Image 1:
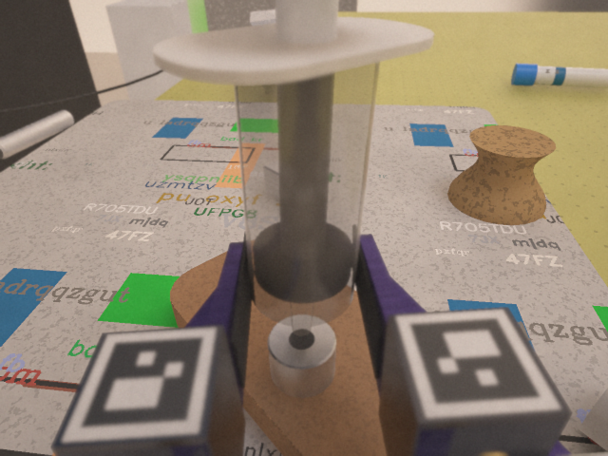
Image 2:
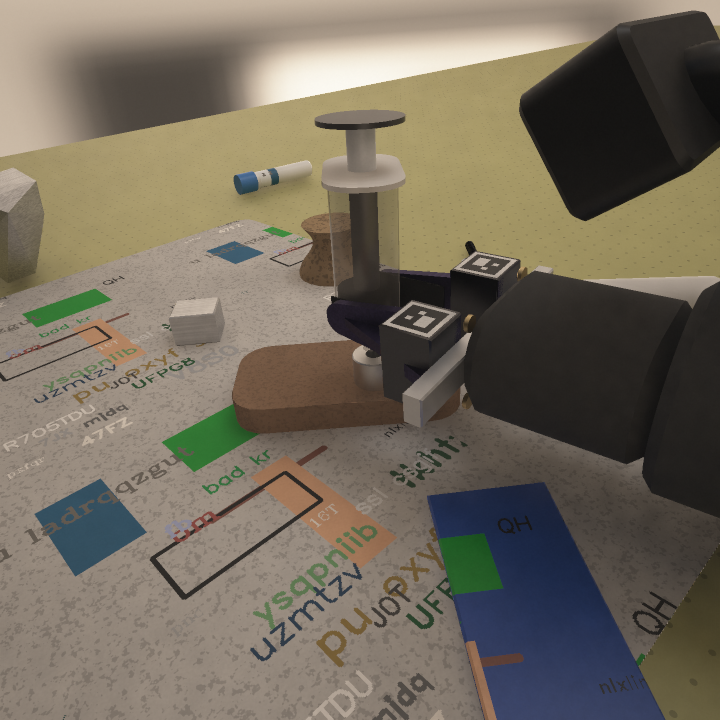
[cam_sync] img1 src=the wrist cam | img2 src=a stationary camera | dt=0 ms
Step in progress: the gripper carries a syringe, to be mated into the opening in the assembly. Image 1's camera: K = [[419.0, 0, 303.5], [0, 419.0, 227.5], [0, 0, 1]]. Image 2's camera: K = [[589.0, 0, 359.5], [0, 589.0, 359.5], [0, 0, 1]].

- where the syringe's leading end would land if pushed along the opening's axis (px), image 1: (301, 332)
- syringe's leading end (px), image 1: (301, 328)
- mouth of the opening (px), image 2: (374, 353)
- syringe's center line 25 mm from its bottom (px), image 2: (366, 284)
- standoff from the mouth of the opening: 1 mm
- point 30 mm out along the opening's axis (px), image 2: (369, 276)
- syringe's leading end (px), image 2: (369, 348)
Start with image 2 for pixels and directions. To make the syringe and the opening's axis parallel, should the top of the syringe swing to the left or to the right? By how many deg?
1° left
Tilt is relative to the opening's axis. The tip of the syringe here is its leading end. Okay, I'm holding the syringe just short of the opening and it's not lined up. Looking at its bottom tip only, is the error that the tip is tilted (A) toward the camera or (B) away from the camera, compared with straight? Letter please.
A
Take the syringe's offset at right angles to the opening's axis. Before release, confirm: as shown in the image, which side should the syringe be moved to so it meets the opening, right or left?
Right
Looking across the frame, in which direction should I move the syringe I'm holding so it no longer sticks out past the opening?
To the right.
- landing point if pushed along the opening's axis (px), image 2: (369, 351)
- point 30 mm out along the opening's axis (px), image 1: (298, 234)
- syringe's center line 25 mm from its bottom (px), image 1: (302, 243)
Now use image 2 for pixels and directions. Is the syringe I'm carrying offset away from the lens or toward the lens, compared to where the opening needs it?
It's offset away from the lens.
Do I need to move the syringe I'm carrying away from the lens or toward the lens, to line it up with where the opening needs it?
I need to move it toward the lens.
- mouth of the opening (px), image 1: (301, 339)
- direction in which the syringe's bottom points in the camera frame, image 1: [-0.01, 0.82, 0.57]
